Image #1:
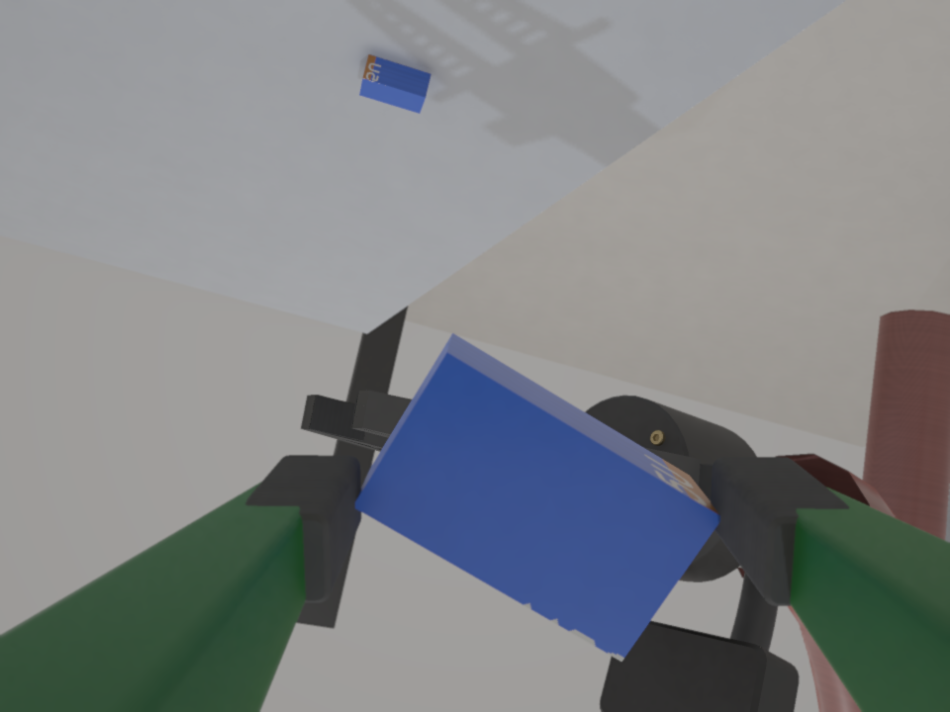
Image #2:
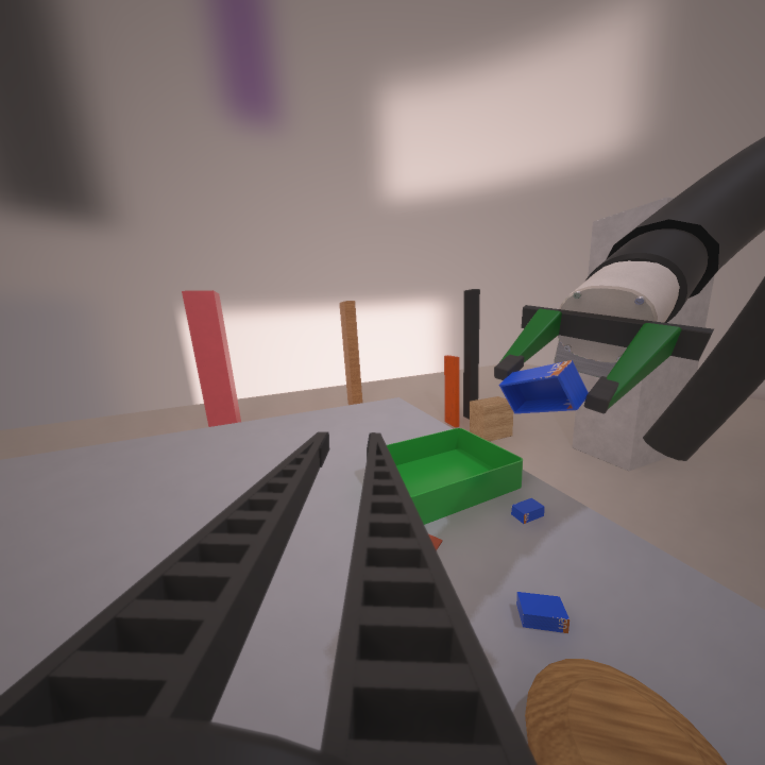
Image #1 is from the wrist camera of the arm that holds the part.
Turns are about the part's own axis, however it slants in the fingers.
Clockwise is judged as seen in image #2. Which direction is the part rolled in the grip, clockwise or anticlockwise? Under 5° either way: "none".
Anticlockwise
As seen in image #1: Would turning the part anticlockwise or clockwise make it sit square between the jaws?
Anticlockwise
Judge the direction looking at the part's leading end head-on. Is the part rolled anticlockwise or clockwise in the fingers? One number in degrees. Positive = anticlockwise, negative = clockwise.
31
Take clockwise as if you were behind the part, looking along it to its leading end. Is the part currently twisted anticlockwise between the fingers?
No
